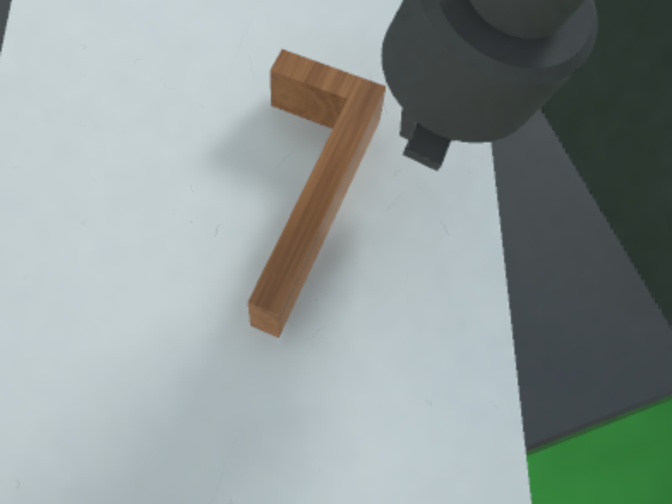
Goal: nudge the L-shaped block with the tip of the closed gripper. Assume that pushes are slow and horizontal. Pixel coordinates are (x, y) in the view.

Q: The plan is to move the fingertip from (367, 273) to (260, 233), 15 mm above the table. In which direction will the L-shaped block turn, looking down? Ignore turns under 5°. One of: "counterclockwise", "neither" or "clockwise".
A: clockwise
